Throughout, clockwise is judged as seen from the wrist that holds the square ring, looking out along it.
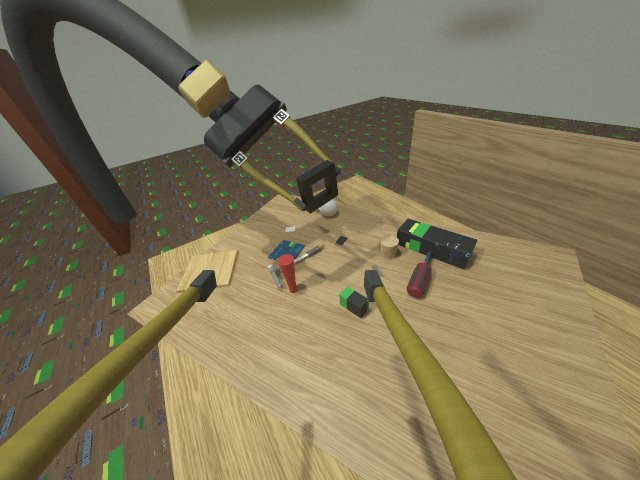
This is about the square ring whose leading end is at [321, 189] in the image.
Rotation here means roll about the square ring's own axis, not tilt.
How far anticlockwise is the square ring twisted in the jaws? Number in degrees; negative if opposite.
19
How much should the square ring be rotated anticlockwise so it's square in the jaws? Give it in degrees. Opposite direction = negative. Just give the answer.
-19
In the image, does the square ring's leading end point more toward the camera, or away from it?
Toward
